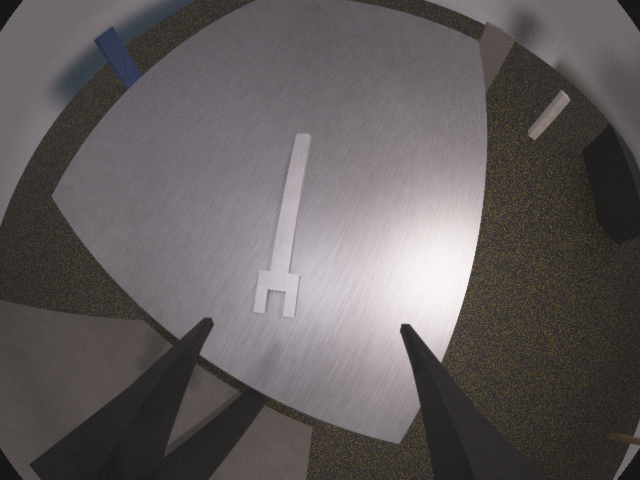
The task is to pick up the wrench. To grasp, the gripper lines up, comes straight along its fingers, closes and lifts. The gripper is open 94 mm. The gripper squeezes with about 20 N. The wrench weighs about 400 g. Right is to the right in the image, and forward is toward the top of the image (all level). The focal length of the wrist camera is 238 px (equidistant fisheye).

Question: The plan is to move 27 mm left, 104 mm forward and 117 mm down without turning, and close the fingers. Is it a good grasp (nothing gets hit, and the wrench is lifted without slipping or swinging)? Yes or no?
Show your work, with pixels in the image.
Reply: Open fingertips: [248, 220] and [334, 220]
Their height above the table: 8 mm
Way in: clear.
The fingers overlap it by 5 mm from their tips.
Width at the pads: 18 mm
Once gripped, the pads press on it about 5° from head-on.
Weight: about 400 g
Center of mass: [288, 220]
The pads can hold that.
Answer: Yes

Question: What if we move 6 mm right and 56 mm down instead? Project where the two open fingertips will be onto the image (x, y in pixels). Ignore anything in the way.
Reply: [255, 320] and [384, 322]

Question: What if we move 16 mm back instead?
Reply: [212, 351] and [400, 358]

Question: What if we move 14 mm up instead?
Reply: [200, 321] and [409, 328]

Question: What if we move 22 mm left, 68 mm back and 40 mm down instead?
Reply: [212, 408] and [347, 422]

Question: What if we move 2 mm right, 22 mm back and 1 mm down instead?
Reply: [217, 362] and [403, 368]

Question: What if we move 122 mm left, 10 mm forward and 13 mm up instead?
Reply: [72, 280] and [158, 298]

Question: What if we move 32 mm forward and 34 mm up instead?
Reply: [184, 242] and [422, 245]

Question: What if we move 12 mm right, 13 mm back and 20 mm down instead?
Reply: [247, 344] and [409, 346]
